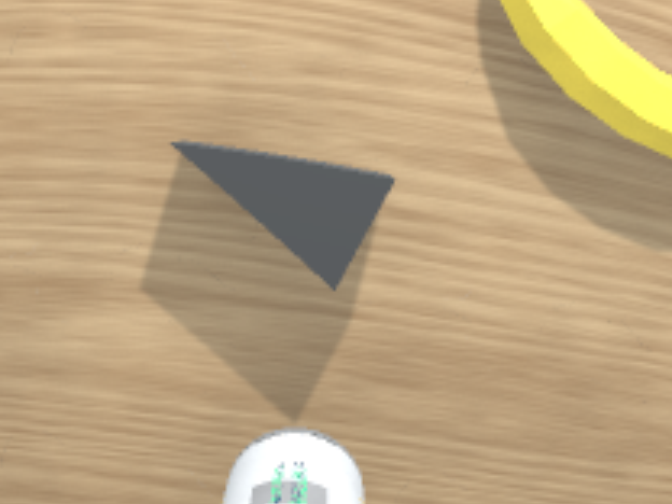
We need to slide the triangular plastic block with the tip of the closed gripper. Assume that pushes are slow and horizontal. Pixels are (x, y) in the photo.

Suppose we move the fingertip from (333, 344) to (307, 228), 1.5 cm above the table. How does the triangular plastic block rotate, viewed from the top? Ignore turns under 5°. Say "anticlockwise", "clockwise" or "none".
anticlockwise
